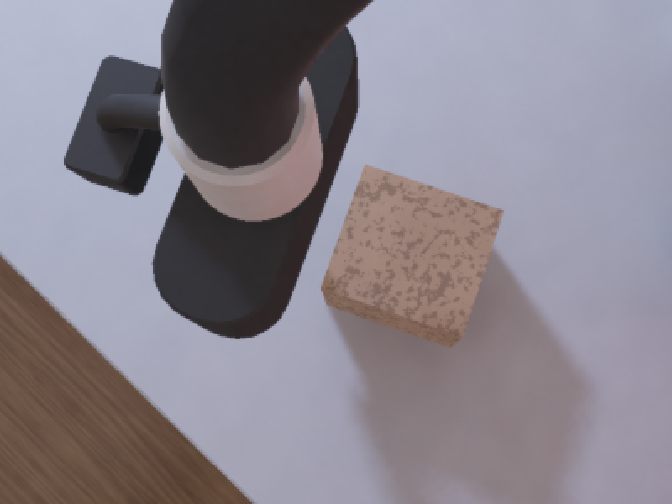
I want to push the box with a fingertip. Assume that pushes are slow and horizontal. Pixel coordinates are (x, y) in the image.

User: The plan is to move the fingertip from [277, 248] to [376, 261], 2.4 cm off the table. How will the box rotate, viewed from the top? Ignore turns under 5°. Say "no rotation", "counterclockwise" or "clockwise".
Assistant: no rotation
